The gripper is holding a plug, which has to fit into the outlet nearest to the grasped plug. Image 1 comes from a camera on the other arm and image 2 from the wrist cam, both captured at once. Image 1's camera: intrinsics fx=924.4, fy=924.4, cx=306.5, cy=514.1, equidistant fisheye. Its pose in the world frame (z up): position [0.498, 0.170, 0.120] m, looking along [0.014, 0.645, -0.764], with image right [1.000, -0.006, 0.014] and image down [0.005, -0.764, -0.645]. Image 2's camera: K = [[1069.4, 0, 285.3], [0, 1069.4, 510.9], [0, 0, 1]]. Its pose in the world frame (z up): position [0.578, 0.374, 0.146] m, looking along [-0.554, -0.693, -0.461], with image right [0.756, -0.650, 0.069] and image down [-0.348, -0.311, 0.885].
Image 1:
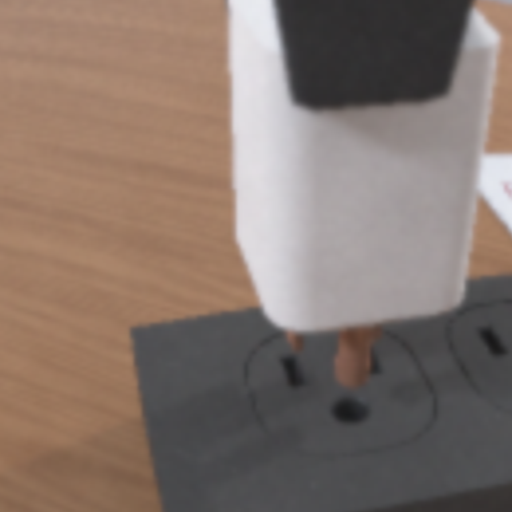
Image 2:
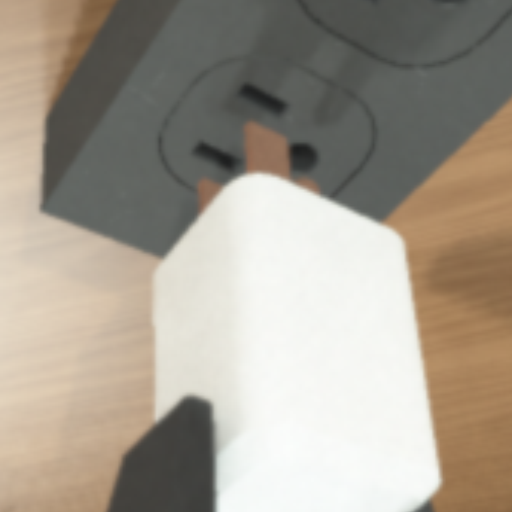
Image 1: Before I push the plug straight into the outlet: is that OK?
Yes. It's lined up and straight, so slide it straight in.
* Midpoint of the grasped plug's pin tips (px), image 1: [341, 355]
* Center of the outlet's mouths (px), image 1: [339, 385]
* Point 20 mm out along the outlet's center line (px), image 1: [344, 283]
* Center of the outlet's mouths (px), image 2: [267, 143]
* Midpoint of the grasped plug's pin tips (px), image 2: [270, 172]
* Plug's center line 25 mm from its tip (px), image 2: [281, 305]
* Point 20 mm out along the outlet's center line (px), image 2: [276, 244]
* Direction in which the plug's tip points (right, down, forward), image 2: [-0.07, -0.88, 0.46]
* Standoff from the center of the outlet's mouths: 6.1 mm
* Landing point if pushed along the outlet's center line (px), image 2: [267, 143]
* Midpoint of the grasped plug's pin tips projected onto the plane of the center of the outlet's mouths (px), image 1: [339, 384]
